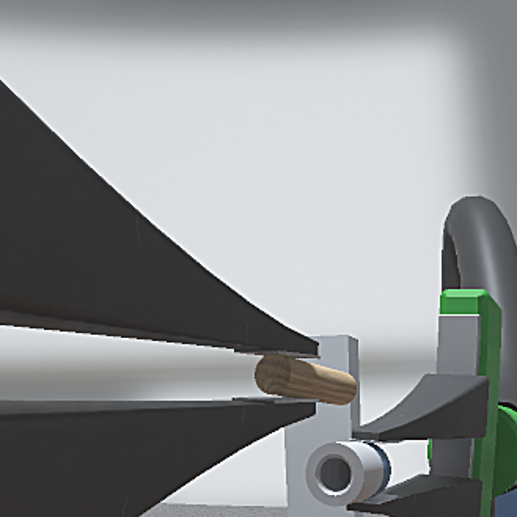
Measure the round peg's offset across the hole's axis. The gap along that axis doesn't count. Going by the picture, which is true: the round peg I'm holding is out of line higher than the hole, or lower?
higher
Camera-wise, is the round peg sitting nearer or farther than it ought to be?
nearer
